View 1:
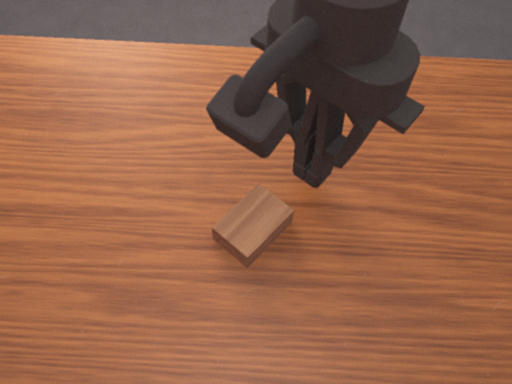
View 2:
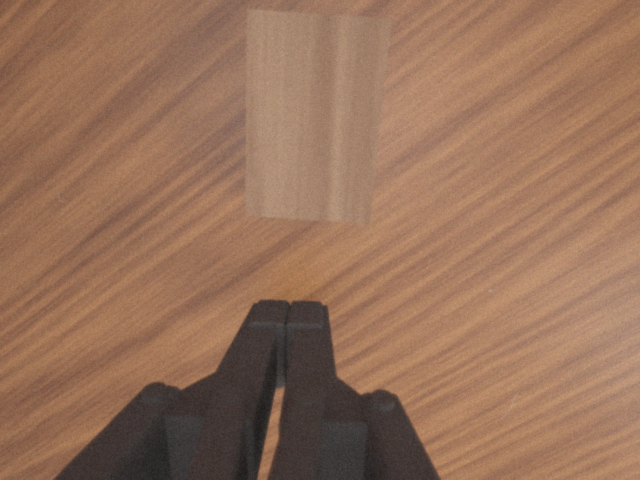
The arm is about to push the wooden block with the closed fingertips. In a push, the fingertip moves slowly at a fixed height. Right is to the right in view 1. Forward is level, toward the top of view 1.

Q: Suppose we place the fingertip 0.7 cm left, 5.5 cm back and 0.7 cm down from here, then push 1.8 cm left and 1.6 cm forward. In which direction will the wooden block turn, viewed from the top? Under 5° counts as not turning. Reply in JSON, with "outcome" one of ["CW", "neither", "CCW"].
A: {"outcome": "CCW"}
